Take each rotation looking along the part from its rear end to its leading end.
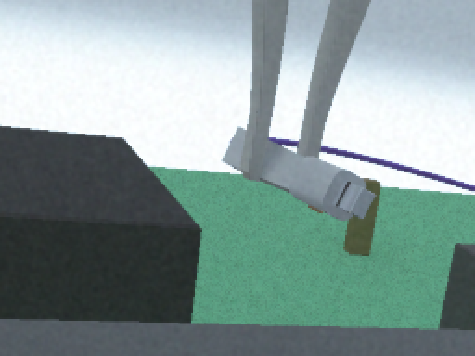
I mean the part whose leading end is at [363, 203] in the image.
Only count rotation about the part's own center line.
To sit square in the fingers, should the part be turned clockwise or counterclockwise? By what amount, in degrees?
Clockwise, 18°
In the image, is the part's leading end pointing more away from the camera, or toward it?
Toward
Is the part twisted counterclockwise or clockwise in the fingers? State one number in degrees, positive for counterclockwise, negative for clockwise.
+18
